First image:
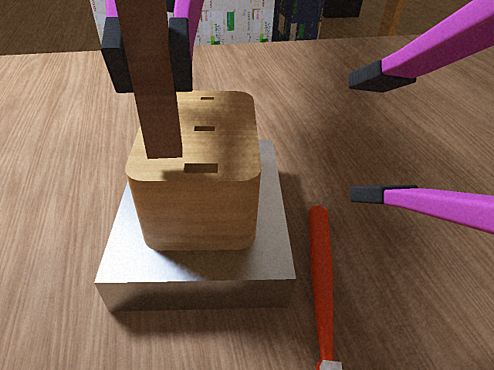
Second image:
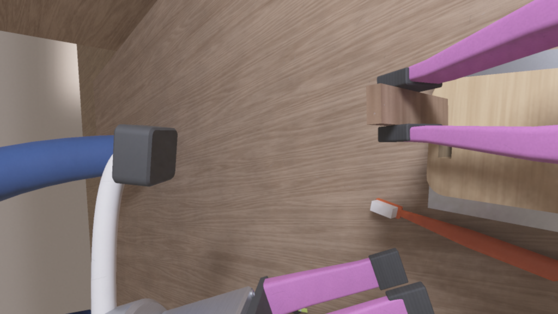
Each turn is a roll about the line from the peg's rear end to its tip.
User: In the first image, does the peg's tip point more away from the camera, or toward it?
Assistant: Away
